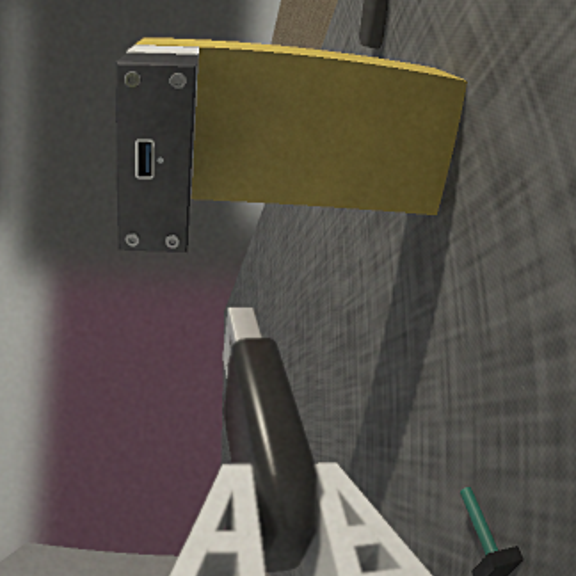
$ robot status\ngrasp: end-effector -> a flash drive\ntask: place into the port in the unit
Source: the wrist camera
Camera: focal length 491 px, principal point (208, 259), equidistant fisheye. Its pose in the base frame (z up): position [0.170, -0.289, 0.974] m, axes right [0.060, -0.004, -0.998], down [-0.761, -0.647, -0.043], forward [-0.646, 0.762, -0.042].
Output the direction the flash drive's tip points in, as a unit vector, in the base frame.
[-0.17, 0.98, 0.09]

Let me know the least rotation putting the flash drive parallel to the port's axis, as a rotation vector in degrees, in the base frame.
[-5, -1, 0]

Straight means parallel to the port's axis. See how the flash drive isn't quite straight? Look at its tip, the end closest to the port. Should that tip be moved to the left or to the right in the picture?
Right

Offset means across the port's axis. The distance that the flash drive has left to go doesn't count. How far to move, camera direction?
2.1 mm toward the camera.

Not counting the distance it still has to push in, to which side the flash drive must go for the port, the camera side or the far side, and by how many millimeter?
To the camera side, 2.1 mm.

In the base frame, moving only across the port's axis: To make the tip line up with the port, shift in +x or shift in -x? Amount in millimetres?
+x, 3.4 mm

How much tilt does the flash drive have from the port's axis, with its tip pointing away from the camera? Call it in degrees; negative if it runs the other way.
0

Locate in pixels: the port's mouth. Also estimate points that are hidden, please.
(144, 159)

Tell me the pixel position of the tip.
(237, 332)

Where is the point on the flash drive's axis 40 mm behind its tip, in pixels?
(283, 529)

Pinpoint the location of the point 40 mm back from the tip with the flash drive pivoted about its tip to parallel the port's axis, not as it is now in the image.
(255, 530)

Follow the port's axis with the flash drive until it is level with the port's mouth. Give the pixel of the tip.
(220, 172)
